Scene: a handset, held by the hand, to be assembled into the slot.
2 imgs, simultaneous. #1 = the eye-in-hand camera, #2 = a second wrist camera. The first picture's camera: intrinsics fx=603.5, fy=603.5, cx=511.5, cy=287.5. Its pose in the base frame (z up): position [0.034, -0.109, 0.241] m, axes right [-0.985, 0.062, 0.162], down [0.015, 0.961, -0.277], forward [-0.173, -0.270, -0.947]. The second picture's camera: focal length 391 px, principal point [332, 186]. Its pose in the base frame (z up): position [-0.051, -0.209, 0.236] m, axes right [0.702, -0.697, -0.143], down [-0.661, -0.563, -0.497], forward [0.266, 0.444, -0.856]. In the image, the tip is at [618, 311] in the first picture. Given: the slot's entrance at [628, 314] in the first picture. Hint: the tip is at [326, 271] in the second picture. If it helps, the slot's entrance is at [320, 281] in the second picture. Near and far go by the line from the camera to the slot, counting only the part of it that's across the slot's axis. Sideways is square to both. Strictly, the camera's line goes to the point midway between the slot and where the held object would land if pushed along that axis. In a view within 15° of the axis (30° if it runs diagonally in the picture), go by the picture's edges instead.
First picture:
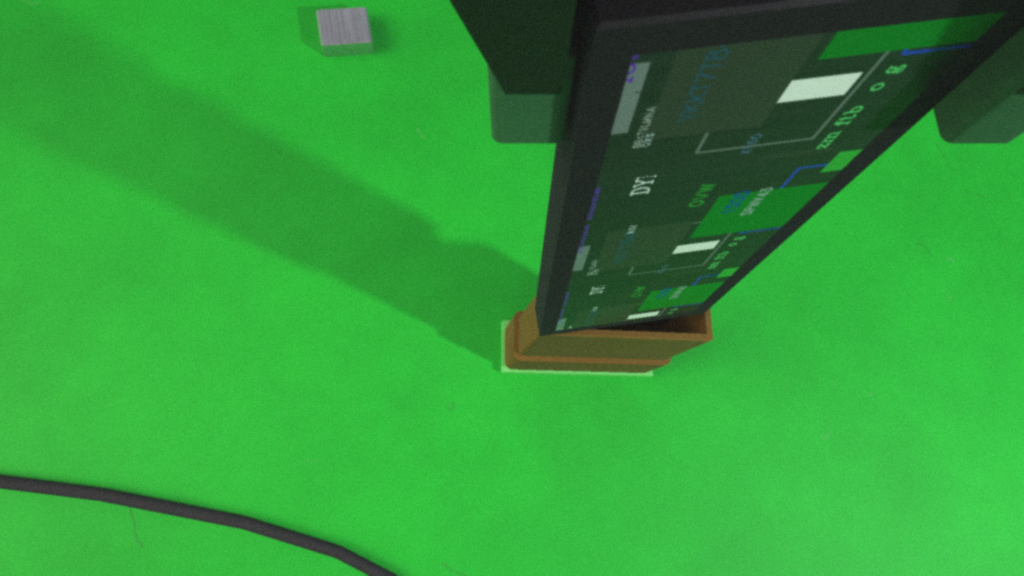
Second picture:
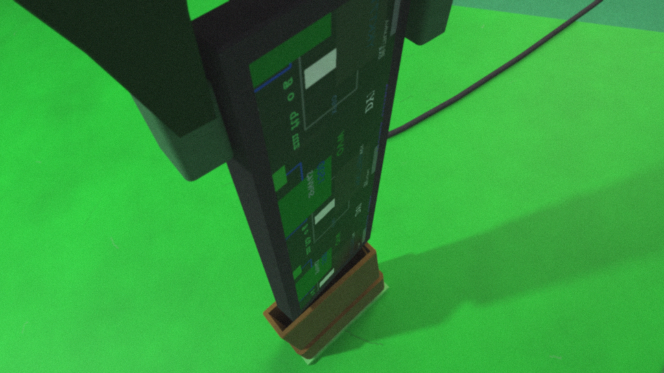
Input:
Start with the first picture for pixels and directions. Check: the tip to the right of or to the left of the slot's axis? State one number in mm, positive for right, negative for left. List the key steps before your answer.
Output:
Tip at [618, 311], slot at [628, 314]
Gap along the axis ≈ 4.5 mm
Pushed straight in, it lands at [614, 314]
Its miss has a component of 13.8 px left
Scale that way ≈ 3.01 px/mm
Offset = 13.8 / 3.01 = 4.6 mm
Final answer: -4.6
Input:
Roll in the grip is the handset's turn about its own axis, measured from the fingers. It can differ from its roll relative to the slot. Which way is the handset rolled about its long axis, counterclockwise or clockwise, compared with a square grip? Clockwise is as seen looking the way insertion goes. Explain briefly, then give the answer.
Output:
Across its tip, its midline runs from [538, 322] to [698, 300]
Square in the fingers, that would run from [537, 311] to [699, 311]
So it's rolled about 8° counterclockwise
Final answer: counterclockwise
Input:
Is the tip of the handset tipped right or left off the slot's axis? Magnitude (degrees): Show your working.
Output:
Tip at [618, 311]
50 mm back along its center line: [655, 251]
If it were straight, that would be at [689, 259]
The difference has a component of 33.1 px left
At about 4.08 px/mm, that's 33.1 / 4.08 = 8.1 mm
Its rear end leans asin(8.1 / 50) = 9° that way, so its tip points right
Final answer: 9° right
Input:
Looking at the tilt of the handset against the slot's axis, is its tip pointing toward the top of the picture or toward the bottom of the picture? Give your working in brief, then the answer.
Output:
Tip at [618, 311]
50 mm back along its center line: [655, 251]
If it were straight, that would be at [689, 259]
The difference has a component of 6.5 px toward the top of the picture
At about 4.09 px/mm, that's 6.5 / 4.09 = 1.6 mm
Its rear end leans asin(1.6 / 50) = 2° that way, so its tip points toward the bottom of the picture
Final answer: down
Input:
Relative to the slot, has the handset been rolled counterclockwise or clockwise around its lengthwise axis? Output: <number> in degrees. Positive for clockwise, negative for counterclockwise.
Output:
-8
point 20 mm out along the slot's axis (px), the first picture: [652, 298]
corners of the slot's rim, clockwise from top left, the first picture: [546, 294], [704, 302], [707, 333], [547, 327]
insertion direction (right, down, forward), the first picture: [-0.16, 0.28, 0.95]
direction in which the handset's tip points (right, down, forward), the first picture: [0.00, 0.31, 0.95]
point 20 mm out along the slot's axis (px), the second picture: [312, 267]
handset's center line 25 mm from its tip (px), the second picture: [325, 246]
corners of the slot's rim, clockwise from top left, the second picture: [268, 313], [355, 235], [370, 251], [282, 331]
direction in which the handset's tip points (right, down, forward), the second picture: [0.00, 0.57, 0.82]
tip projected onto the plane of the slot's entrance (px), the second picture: [327, 274]
